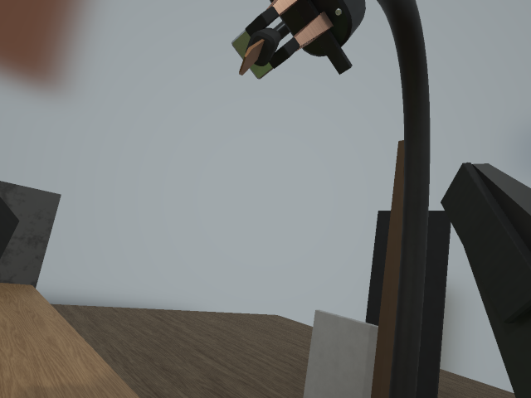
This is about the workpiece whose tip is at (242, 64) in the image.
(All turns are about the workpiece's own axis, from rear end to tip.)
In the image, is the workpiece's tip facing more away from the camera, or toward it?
toward
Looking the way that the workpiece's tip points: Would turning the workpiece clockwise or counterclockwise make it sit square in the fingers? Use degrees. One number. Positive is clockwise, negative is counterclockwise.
-29.7
